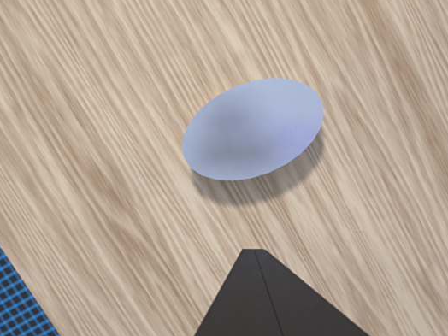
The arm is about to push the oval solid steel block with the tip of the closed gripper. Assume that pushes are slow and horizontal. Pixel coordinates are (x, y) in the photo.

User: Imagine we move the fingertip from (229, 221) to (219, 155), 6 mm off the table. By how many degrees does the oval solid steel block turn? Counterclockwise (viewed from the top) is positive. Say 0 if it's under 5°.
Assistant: -14

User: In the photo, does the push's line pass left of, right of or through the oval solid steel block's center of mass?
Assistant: Left of it

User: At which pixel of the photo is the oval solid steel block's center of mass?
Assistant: (250, 129)

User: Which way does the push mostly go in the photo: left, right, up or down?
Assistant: up
